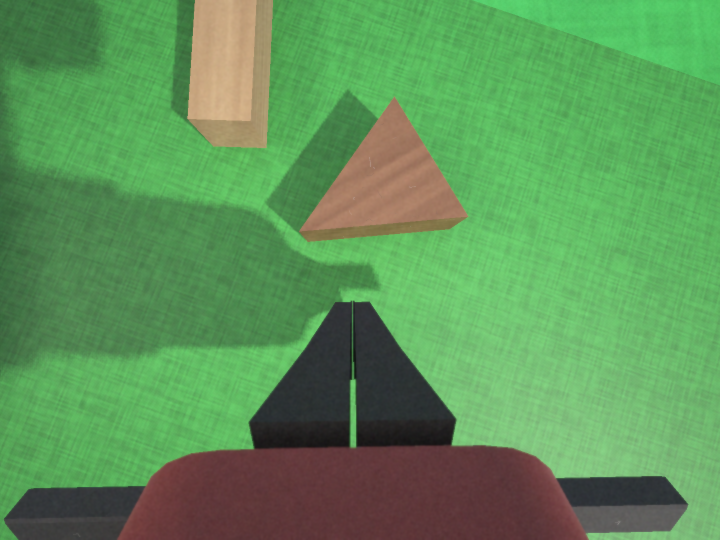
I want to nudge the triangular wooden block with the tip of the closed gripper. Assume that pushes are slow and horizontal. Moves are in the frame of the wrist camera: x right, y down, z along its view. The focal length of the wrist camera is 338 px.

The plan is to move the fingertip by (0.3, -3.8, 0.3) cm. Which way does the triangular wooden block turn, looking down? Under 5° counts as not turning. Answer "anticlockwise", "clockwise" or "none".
clockwise

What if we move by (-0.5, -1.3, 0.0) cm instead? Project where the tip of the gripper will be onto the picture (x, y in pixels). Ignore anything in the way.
(339, 278)

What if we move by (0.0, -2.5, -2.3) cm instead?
(350, 239)
